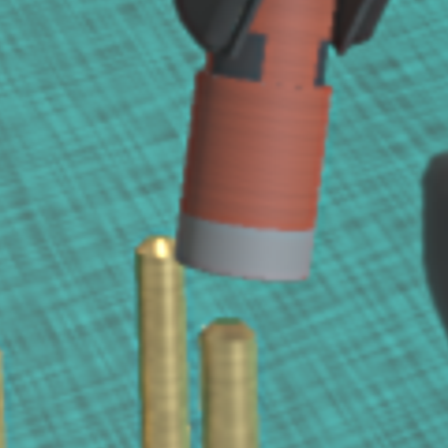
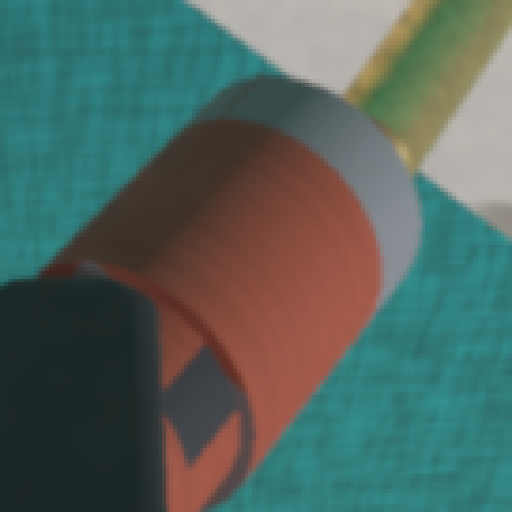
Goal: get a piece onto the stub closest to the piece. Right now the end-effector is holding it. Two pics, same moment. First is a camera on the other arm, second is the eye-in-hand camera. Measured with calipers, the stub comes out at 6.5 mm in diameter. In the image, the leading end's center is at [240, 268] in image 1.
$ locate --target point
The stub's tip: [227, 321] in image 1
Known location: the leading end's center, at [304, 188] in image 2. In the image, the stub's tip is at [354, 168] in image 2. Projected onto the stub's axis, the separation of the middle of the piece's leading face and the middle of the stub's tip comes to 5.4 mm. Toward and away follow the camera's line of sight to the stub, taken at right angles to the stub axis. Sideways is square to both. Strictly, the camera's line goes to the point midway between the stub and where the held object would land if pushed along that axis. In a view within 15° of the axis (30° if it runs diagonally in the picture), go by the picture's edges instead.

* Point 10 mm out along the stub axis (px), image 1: [224, 233]
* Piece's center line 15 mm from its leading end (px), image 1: [256, 136]
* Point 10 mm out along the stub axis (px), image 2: [280, 274]
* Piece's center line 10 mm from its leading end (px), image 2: [227, 276]
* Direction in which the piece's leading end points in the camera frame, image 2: [0.52, -0.33, 0.79]
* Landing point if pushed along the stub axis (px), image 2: [344, 132]
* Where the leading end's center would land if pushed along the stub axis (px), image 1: [242, 315]
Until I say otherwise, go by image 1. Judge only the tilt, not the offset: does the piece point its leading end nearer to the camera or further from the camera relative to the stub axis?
Nearer
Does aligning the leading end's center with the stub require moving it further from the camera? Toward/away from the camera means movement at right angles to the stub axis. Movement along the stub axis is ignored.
No
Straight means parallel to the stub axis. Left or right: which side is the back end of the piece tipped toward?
Right
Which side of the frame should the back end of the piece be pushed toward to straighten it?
Left
